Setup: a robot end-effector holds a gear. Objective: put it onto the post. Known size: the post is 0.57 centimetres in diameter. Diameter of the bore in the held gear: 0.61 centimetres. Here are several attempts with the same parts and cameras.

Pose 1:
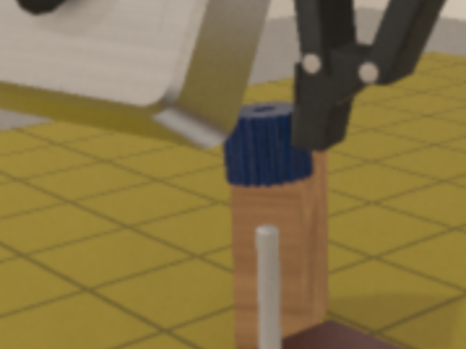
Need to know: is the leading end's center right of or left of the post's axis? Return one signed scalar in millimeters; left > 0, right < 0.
-1.0

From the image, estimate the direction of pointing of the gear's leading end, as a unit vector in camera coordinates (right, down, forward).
[0.08, 0.98, 0.19]

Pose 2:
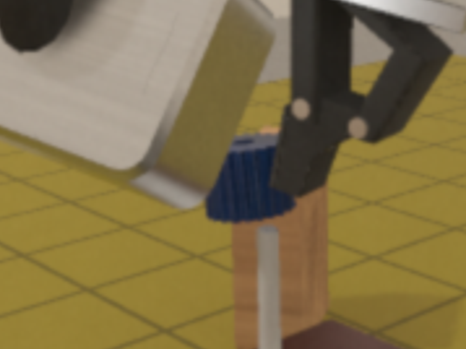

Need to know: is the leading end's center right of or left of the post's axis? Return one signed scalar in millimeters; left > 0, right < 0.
4.0

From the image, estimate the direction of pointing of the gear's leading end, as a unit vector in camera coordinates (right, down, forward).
[0.10, 0.98, 0.18]

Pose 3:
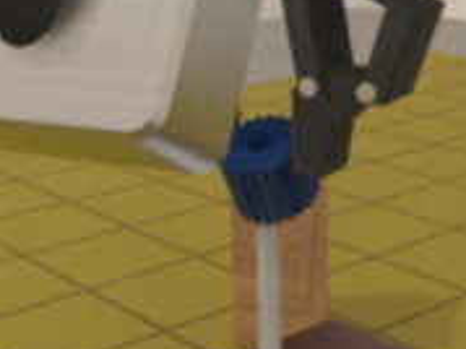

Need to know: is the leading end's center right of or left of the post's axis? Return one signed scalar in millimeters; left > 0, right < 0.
-2.9

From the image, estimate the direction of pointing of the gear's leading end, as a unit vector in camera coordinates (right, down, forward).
[0.23, 0.74, 0.63]

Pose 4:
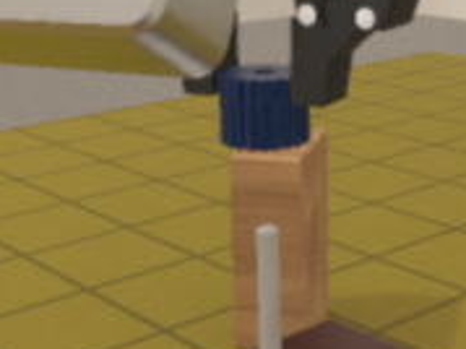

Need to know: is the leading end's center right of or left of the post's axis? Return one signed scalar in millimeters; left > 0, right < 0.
0.0

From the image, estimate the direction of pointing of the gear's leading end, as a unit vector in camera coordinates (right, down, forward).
[0.01, 0.97, 0.24]

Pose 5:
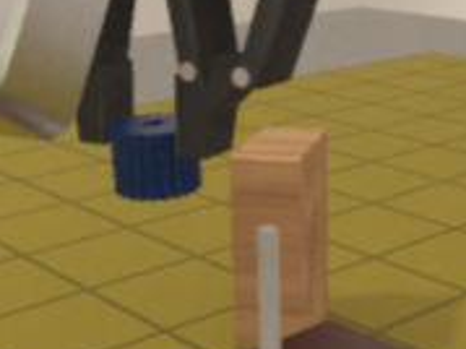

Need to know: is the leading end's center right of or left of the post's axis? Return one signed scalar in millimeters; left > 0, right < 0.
28.1

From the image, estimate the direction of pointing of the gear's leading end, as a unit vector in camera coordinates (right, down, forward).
[0.04, 0.96, 0.27]

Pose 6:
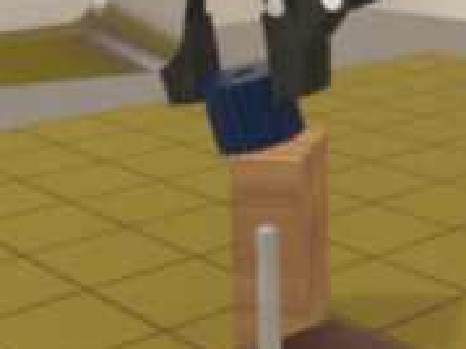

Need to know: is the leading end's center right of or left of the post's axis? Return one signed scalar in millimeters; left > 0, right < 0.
0.9

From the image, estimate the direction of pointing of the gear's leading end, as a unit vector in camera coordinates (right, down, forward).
[0.25, 0.93, 0.27]

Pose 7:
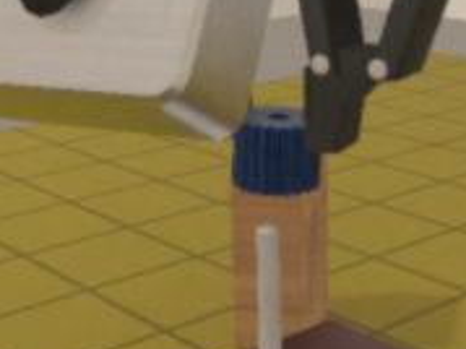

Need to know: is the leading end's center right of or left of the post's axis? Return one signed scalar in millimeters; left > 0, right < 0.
-2.4

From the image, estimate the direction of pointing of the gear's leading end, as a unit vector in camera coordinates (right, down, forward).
[-0.04, 0.96, 0.26]
